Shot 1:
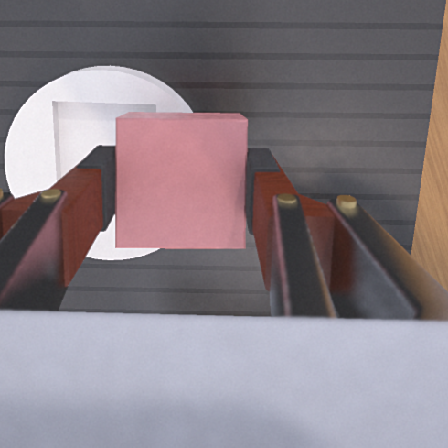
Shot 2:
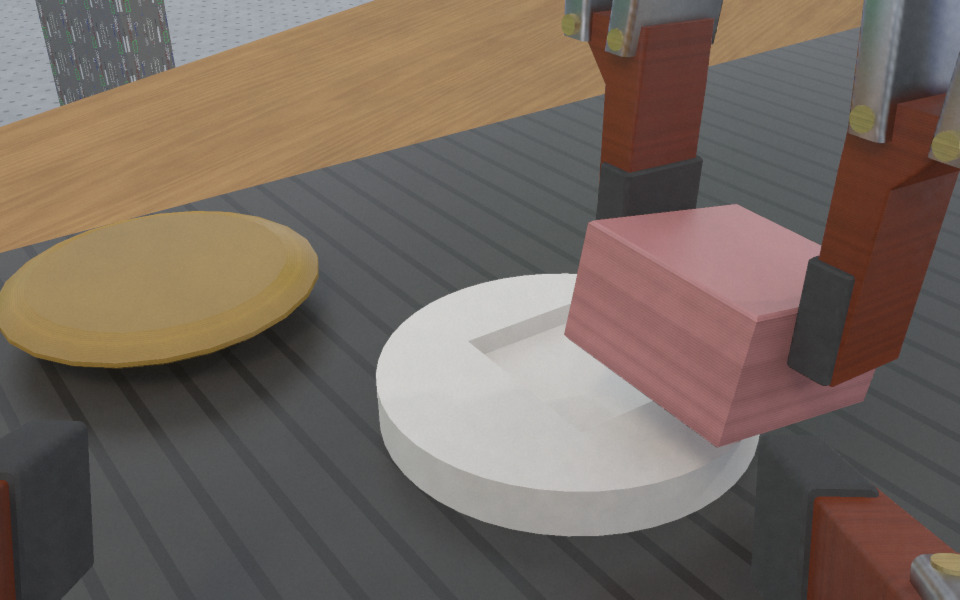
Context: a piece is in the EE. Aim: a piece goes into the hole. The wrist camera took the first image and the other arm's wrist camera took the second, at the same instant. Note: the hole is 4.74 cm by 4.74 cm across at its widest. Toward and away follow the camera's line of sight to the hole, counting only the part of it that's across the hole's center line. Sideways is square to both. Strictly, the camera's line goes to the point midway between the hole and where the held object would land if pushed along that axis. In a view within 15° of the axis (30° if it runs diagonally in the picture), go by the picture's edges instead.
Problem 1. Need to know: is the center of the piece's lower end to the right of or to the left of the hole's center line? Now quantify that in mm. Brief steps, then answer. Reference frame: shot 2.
Leading end at (710,370), hole at (596,353)
Gap along the axis ≈ 15.2 mm
Pushed straight in, it lands at (704,425)
Its miss has a component of 112.9 px to the right
Scale that way ≈ 4.21 px/mm
Offset = 112.9 / 4.21 = 26.8 mm
Final answer: 26.8 mm right

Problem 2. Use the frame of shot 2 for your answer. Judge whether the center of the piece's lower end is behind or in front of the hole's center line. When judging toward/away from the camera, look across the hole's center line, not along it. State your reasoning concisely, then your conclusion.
Shot 2: leading end at (710,370), hole at (596,353)
Shot 1: leading end at (183,167), hole at (105,152)
Let g be the gap along the axis, d the offset away from shot 2's camera, and s the offset to the right in shot 2
s ≈ 26.8 mm
In shot 2 it looks -2.5 mm out along the axis: 0.84 g + 0.54 d - 0.03 s = -2.5
In shot 1 it looks 30.6 mm across the axis (right is positive): -0.99 d + 0.16 s = 30.6
Solving: g = 15.1 mm, d = -26.6 mm
Final answer: in front

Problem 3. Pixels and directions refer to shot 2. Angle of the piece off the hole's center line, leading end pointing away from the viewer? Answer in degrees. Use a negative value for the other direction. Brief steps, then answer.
If it were straight, the piece would be seen about 57° from end-on
It's seen about 64° from end-on
Its back end leans 64 - 57 = 7° away from the viewer, so its leading end points toward the viewer
Final answer: -7

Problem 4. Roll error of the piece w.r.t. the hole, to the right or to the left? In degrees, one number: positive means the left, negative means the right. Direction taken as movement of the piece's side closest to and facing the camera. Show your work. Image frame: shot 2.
Across its leading end, its midline runs from (640,324) to (791,423)
Matched to the hole, that would run from (642,323) to (790,424)
So it's rolled about 1° to the right
Final answer: -1

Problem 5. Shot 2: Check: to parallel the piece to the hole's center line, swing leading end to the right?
yes

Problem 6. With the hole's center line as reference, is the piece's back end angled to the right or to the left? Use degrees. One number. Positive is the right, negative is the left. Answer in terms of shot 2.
9
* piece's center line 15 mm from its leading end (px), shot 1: (182,175)
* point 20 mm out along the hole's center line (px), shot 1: (92,169)
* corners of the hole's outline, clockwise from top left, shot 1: (52,100), (156,104), (155,200), (57,196)
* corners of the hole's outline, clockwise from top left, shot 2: (467,341), (608,289), (731,365), (581,432)
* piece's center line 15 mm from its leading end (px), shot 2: (728,309)
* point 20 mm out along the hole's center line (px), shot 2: (599,284)
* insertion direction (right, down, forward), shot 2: [0.02, 0.87, 0.50]
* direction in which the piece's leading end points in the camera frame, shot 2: [-0.16, 0.89, 0.42]
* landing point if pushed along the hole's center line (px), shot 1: (186,153)
